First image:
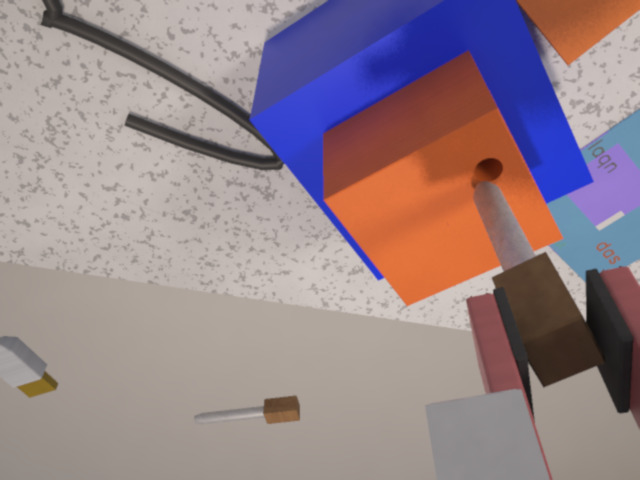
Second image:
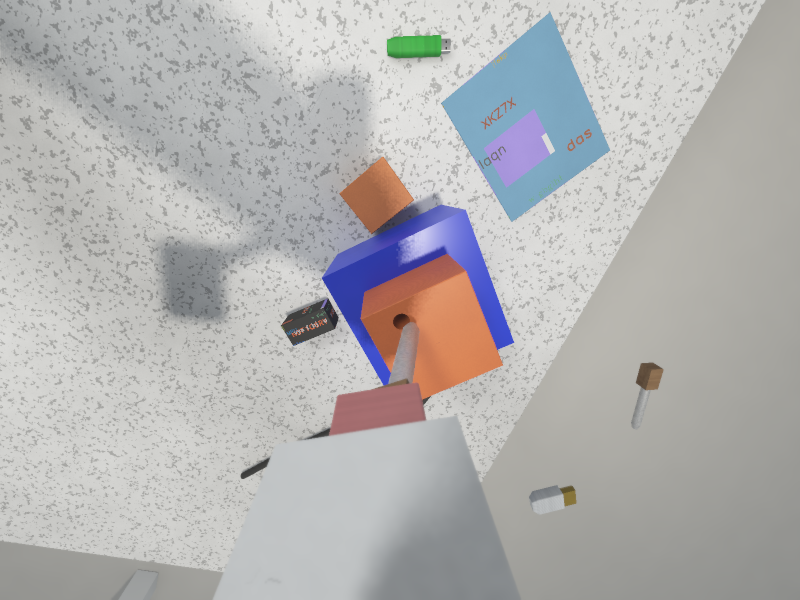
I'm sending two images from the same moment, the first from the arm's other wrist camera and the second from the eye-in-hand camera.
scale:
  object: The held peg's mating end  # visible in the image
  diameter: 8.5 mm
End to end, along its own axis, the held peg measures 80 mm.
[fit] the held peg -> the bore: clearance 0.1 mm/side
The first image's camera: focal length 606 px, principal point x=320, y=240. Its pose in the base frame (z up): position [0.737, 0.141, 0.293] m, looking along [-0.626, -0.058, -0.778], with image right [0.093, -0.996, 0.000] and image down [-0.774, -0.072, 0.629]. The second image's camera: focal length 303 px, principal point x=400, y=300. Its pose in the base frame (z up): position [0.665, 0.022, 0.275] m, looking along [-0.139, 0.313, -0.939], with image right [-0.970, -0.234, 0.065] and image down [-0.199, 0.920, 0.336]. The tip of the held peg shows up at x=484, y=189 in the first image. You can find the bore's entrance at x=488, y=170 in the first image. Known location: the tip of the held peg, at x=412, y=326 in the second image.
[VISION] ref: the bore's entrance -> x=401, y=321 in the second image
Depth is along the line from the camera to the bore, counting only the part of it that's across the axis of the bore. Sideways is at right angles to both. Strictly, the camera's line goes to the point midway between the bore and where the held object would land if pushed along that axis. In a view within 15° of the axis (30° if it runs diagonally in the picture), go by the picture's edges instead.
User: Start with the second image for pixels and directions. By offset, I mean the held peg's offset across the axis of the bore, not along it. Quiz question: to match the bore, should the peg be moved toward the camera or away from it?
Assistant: Toward it
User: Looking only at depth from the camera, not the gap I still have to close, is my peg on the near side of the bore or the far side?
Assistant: It's on the far side.
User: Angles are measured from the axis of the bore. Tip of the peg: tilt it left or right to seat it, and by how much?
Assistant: Left by 11°
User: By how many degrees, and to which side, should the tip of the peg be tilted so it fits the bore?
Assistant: 11° to the left
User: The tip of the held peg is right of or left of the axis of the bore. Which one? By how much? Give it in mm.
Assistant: right, 5 mm
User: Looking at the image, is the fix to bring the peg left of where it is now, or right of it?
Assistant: The fix is to bring it left.
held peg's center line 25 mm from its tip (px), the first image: x=501, y=225
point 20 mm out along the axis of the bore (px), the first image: x=503, y=208
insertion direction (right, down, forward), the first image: [0.00, -0.63, 0.78]
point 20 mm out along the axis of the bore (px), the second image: x=404, y=339
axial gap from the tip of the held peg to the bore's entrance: 3 mm
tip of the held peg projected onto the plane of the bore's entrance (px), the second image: x=411, y=324
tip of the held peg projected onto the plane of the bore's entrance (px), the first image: x=482, y=184
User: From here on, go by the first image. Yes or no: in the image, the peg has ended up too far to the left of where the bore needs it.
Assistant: Yes
